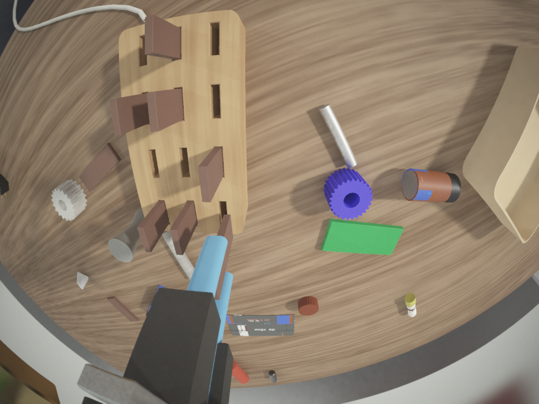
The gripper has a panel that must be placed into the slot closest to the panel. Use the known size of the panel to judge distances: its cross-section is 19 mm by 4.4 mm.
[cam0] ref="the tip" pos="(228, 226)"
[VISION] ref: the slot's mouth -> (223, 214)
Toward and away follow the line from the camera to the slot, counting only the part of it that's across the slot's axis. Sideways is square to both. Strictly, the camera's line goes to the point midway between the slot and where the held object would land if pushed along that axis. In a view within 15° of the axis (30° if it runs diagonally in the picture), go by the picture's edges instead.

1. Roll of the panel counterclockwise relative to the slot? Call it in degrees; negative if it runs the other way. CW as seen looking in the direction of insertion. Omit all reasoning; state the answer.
1.4
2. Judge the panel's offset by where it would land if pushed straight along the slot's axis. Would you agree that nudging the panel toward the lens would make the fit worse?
No
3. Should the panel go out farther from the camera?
No
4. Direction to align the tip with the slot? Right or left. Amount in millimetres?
6.0 mm left
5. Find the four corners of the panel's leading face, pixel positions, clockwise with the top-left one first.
(223, 214), (230, 214), (233, 237), (227, 237)
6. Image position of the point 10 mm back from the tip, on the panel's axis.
(226, 235)
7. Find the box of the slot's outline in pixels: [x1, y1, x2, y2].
[218, 201, 228, 226]
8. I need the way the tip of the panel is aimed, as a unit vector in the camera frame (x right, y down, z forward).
[0.01, -0.48, 0.88]
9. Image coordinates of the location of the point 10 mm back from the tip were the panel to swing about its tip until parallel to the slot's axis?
(226, 235)
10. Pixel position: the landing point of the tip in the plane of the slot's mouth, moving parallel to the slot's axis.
(229, 222)
